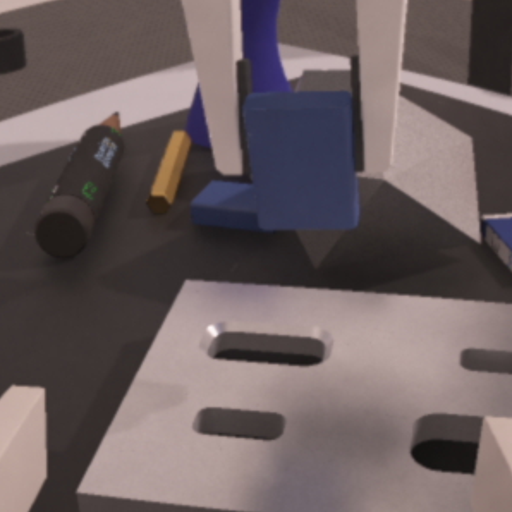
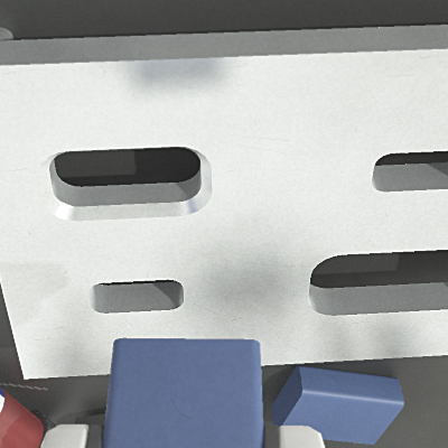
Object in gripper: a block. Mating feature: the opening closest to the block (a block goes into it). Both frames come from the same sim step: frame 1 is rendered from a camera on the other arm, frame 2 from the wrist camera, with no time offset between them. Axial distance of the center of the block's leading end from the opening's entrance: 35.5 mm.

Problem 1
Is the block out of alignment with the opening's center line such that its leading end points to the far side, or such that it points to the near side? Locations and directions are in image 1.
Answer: Far side
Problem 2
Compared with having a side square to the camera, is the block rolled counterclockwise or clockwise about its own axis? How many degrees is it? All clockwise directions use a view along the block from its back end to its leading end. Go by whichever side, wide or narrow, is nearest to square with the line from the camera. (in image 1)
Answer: 10.6 deg clockwise
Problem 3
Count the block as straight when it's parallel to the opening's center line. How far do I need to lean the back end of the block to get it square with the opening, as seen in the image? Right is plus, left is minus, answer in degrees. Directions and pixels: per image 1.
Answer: 5.2°
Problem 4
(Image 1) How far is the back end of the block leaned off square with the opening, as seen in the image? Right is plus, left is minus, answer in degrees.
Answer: -5.2°
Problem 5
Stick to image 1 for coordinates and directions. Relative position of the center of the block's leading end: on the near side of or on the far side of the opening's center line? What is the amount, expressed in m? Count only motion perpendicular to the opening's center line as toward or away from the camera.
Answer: 0.0027 m to the near side
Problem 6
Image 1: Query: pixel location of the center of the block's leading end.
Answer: (309, 218)
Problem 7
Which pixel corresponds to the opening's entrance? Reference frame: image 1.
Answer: (266, 342)
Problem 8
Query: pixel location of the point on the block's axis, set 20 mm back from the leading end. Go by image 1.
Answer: (301, 143)
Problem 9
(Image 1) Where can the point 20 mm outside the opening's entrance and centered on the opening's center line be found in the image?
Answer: (265, 272)
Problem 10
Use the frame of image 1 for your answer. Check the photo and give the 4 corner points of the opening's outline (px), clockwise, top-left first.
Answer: (216, 323), (328, 331), (320, 363), (202, 354)
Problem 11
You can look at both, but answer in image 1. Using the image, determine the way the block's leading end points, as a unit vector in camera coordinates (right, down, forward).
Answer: [0.12, 0.75, 0.65]
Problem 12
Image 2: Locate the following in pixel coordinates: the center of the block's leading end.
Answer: (187, 351)
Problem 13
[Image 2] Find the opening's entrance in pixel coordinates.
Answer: (126, 184)
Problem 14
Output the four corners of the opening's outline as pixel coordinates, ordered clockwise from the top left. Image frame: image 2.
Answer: (44, 159), (201, 152), (202, 208), (54, 215)
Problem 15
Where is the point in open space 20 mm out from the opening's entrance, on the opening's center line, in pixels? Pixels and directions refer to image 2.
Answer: (122, 269)
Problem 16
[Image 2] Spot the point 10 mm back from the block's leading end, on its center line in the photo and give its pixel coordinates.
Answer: (184, 417)
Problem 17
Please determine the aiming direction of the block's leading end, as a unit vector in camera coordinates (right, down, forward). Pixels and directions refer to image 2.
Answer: [0.01, -0.67, 0.74]
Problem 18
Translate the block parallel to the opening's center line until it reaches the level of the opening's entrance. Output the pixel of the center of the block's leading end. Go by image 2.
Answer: (181, 185)
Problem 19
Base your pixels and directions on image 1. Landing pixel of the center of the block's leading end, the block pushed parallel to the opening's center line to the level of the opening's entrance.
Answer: (308, 348)
